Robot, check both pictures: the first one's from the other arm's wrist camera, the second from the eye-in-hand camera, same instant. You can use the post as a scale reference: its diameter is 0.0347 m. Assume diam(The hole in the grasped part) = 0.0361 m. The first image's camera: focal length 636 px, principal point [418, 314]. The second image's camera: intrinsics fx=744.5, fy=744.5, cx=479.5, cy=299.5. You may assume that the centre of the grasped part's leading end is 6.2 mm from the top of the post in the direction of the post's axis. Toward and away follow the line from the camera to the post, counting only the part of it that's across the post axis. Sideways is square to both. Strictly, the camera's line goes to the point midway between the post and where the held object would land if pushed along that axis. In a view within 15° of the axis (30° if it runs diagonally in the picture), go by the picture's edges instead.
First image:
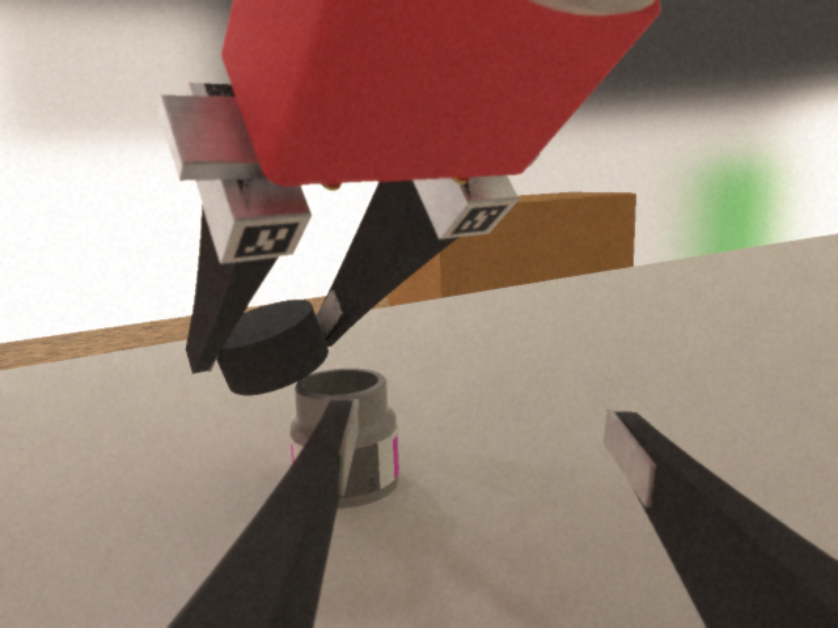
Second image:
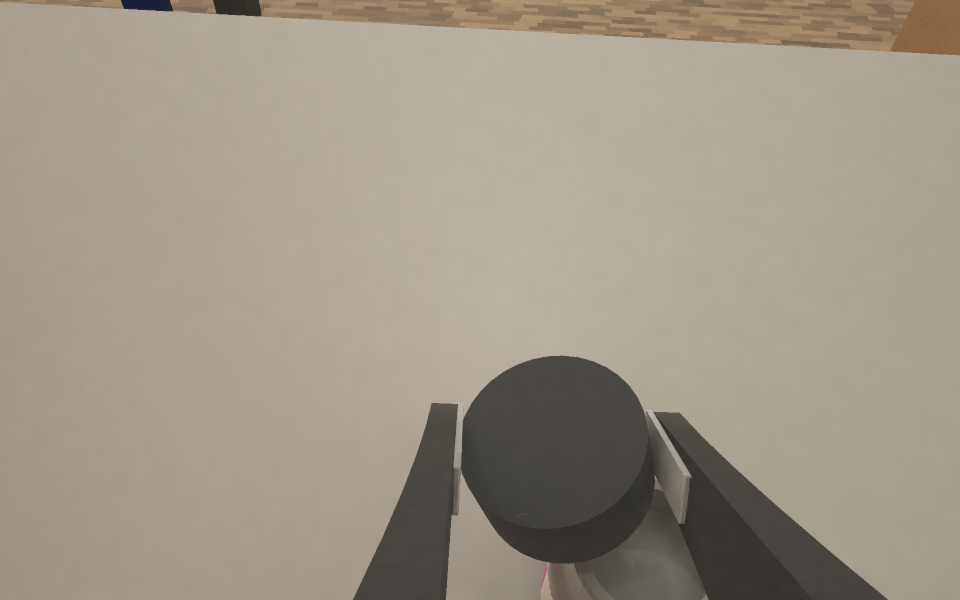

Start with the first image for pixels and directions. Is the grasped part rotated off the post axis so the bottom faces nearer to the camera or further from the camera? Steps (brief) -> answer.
Bottom at [279, 367]
10 mm back along its center line: [269, 344]
If it were straight, that would be at [277, 341]
The difference has a component of 0.8 px nearer to the camera
At about 0.69 px/mm, that's 0.8 / 0.69 = 1.2 mm
Its top leans asin(1.2 / 10) = 7° that way, so its bottom points further from the camera
=> Further

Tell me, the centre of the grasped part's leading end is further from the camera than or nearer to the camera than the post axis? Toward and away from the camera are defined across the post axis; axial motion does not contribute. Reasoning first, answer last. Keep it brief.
The first image: bottom at [279, 367], post at [340, 381]
The second image: bottom at [565, 476], post at [650, 548]
Let g be the gap along the axis, d the offset away from the first image's camera, and s the offset to the right in the first image
s ≈ -22.4 mm
In the first image it looks 7.1 mm out along the axis: 0.95 g + 0.32 d + 0.02 s = 7.1
In the second image it looks 2.9 mm out along the axis: 0.42 g + 0.89 d + 0.18 s = 2.9
Solving: g = 6.3 mm, d = 4.8 mm
=> Further

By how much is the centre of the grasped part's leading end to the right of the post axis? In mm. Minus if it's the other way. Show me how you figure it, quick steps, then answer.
Bottom at [279, 367], post at [340, 381]
Gap along the axis ≈ 6.2 mm
Pushed straight on, it lands at [280, 383]
Its miss has a component of 60.2 px to the left
Scale that way ≈ 2.69 px/mm
Offset = 60.2 / 2.69 = 22.4 mm
=> -22.4

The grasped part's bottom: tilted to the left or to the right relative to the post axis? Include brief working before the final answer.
Bottom at [279, 367]
10 mm back along its center line: [269, 344]
If it were straight, that would be at [277, 341]
The difference has a component of 7.2 px to the left
At about 2.76 px/mm, that's 7.2 / 2.76 = 2.6 mm
Its top leans asin(2.6 / 10) = 15° that way, so its bottom points to the right
=> Right
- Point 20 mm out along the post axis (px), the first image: [337, 330]
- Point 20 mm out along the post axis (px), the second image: [672, 510]
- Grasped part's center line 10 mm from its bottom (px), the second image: [557, 456]
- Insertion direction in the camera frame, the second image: [-0.04, 0.63, 0.78]
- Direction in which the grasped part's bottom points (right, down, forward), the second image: [0.25, 0.61, 0.75]
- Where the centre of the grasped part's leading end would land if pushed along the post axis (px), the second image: [562, 488]

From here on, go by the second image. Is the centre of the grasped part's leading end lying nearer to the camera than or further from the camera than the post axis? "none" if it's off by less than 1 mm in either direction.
Further
